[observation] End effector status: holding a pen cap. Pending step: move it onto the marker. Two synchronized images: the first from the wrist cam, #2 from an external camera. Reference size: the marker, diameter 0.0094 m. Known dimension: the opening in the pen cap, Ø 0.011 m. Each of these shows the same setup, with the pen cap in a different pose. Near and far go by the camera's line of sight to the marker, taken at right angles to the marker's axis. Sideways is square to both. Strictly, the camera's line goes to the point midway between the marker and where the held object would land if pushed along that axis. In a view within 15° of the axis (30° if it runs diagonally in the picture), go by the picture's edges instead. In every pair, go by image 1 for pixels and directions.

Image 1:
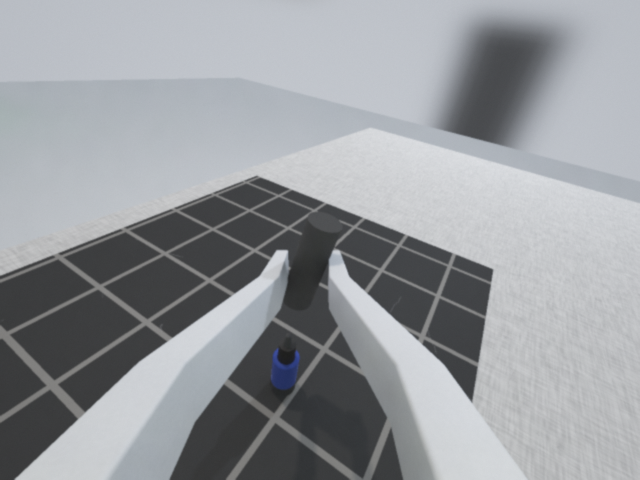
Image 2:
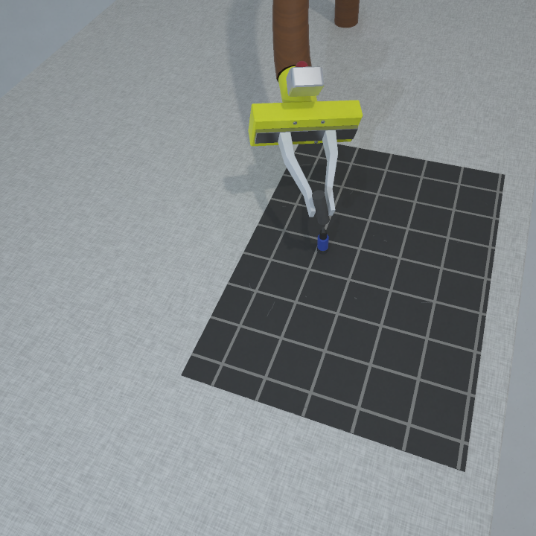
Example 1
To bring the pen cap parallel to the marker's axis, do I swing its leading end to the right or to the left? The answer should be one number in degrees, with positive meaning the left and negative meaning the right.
-9.3
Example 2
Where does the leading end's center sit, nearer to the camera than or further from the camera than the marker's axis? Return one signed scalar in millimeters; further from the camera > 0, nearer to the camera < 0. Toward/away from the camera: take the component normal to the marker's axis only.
5
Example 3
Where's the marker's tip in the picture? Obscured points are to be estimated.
[288, 335]

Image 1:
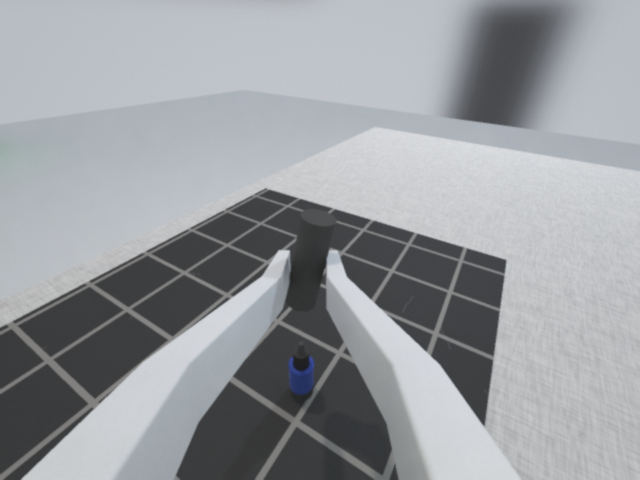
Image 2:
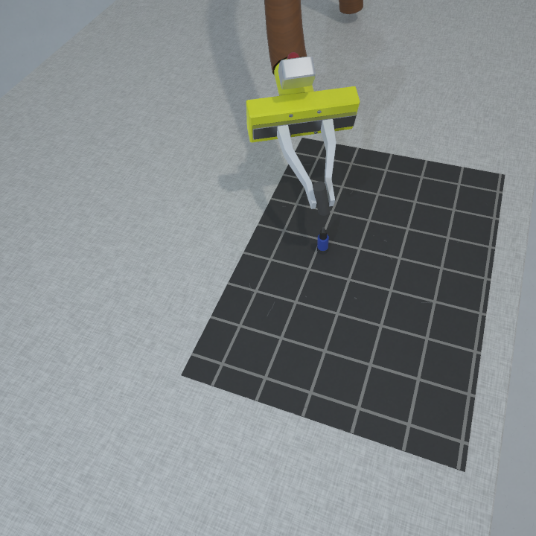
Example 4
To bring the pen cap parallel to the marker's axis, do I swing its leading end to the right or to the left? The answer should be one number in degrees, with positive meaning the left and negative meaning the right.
-9.6
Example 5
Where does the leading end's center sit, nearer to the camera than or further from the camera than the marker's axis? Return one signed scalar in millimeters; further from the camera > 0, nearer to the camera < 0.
0
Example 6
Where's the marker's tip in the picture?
[301, 343]

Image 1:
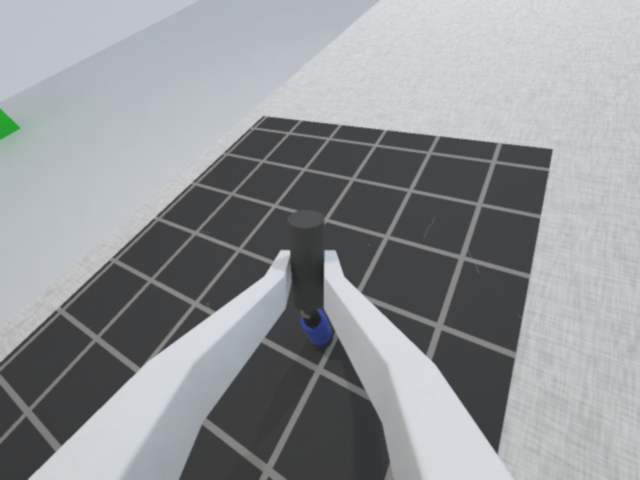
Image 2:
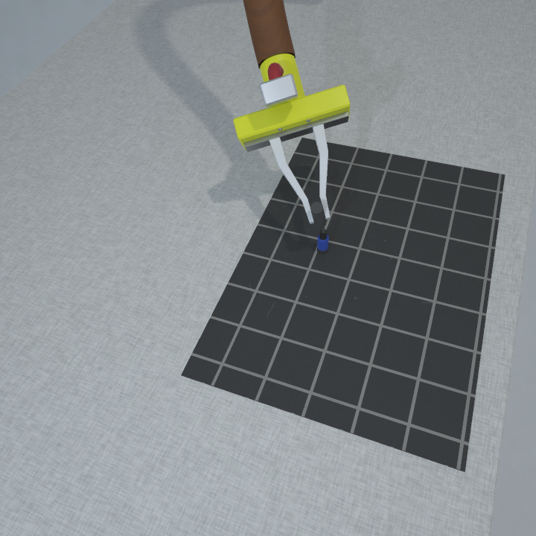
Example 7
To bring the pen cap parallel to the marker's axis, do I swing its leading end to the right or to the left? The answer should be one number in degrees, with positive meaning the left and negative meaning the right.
-16.5
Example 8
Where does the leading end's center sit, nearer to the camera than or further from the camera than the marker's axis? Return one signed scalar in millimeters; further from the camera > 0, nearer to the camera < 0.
-3
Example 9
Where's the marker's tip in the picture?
[305, 304]

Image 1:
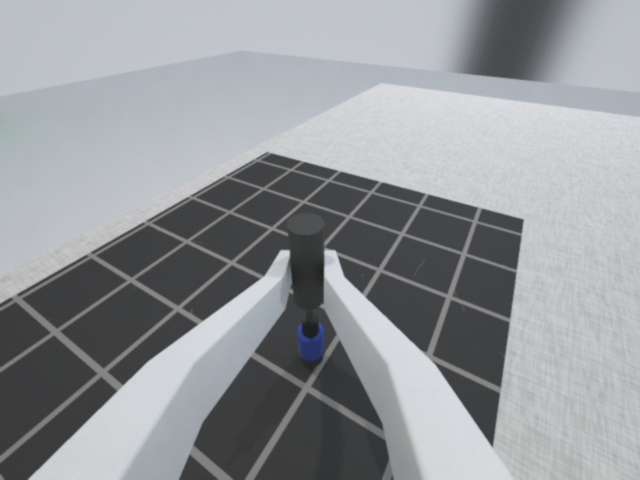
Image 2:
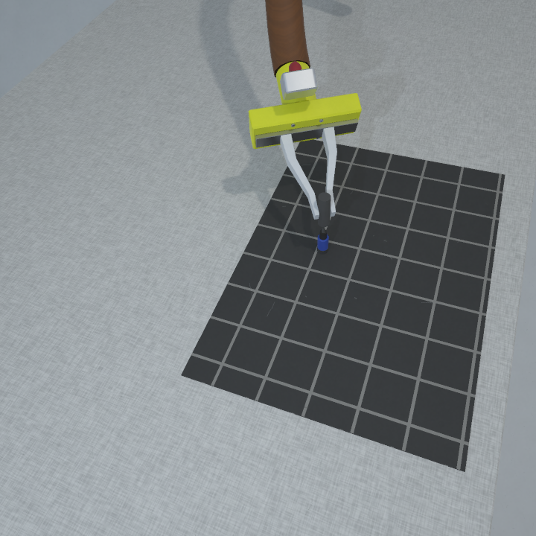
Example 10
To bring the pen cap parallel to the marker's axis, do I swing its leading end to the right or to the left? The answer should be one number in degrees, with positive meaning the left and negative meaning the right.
0.0
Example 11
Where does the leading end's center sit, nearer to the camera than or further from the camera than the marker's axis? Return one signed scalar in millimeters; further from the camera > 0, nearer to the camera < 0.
0
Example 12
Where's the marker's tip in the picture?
[309, 309]

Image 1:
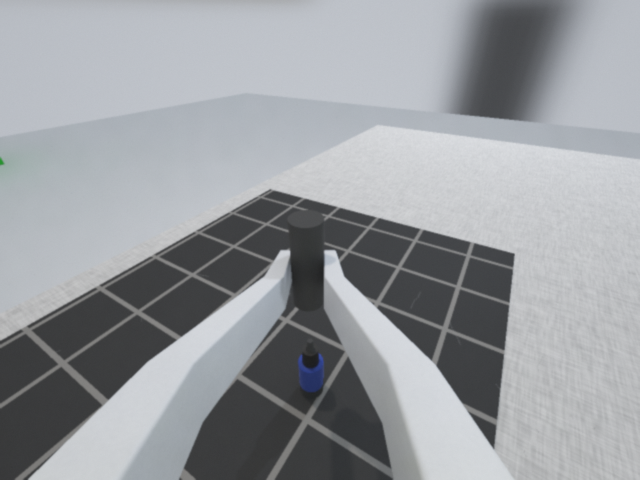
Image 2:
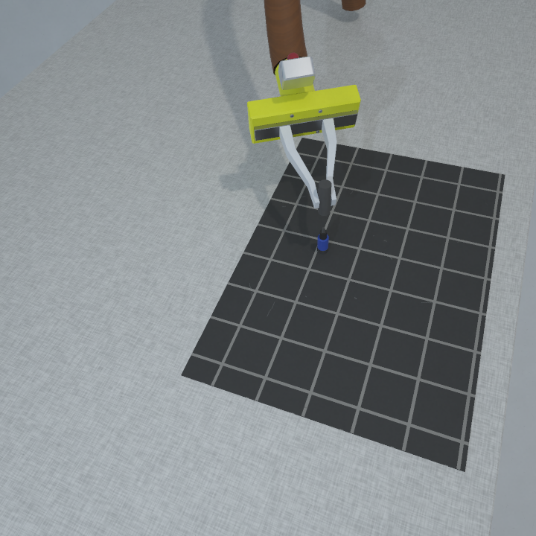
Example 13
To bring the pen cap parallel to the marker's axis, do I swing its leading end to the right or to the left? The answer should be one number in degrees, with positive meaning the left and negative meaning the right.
0.0
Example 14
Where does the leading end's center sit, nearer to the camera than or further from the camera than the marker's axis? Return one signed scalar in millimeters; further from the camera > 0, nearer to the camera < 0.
0
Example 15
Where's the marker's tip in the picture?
[310, 340]

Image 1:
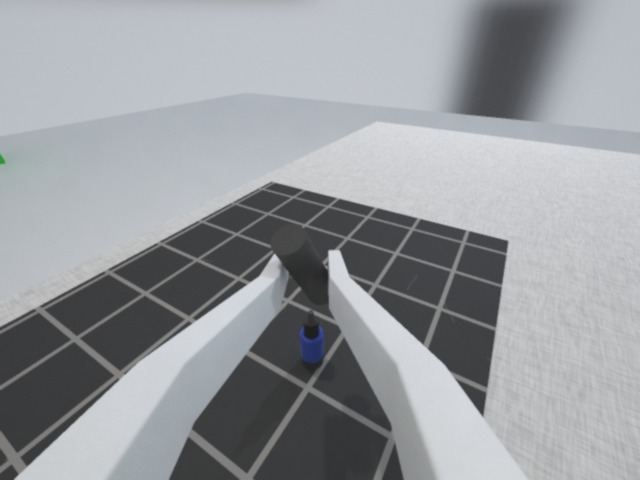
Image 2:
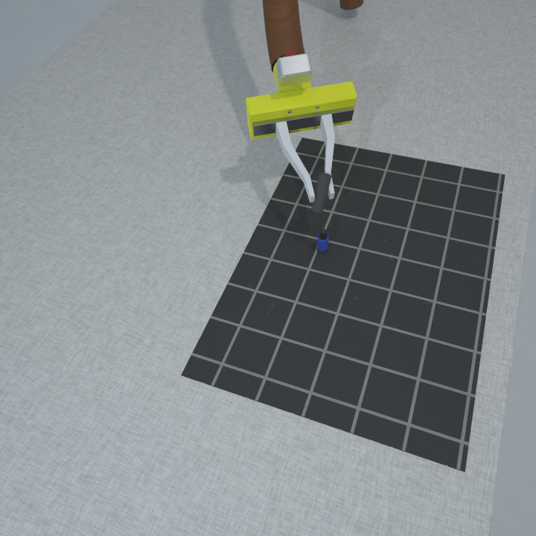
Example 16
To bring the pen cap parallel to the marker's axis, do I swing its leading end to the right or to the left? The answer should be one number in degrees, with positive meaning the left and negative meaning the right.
17.3
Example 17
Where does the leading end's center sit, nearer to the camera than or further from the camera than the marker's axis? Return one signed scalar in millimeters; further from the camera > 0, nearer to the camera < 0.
-9
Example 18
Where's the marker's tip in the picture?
[310, 311]
